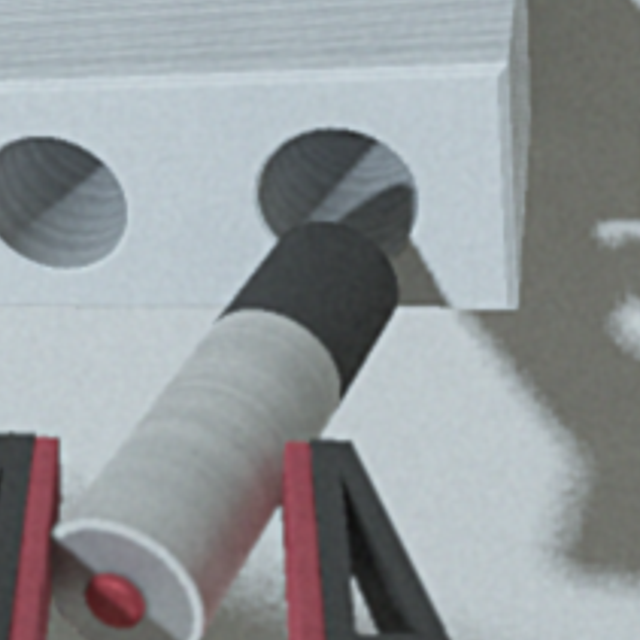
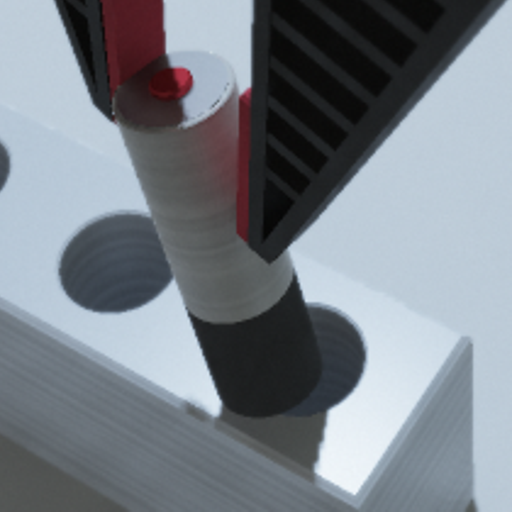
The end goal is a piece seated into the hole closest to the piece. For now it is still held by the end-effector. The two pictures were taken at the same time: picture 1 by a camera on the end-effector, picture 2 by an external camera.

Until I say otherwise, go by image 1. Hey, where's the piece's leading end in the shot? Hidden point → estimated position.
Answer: (334, 280)
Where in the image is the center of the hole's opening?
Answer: (337, 202)
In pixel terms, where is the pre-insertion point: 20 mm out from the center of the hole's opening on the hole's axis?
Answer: (308, 310)
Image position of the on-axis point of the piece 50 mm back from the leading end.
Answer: (118, 595)
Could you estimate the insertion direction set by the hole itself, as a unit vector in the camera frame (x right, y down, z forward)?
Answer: [0.22, -0.52, 0.82]
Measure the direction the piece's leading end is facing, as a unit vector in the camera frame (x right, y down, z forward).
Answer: [0.41, -0.47, 0.78]
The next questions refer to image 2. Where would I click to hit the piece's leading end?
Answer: (269, 374)
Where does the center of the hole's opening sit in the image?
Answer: (302, 358)
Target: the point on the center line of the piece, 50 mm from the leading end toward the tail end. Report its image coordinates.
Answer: (172, 87)
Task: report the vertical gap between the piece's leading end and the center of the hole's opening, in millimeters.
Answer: 4.9 mm
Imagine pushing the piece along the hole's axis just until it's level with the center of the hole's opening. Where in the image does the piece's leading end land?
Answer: (273, 394)
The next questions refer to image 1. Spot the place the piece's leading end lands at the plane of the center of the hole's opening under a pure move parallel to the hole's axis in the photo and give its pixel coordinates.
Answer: (340, 255)
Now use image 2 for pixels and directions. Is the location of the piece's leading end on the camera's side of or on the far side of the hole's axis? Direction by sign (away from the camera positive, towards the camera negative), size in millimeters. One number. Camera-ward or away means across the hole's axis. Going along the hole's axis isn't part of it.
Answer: -4.6
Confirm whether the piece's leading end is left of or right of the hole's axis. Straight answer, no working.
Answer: Left
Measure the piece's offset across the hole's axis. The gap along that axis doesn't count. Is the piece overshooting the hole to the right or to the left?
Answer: left
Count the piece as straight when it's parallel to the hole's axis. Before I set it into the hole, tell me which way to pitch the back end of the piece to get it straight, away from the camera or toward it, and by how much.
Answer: Toward the camera by 10°
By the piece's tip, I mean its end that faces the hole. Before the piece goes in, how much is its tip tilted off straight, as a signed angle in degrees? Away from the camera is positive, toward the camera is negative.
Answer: -10°
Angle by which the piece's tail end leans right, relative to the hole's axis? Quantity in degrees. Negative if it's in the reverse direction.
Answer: -6
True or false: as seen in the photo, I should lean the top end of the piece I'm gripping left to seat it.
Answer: False
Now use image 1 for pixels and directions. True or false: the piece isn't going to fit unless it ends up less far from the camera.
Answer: True
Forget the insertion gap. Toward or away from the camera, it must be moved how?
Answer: Toward the camera
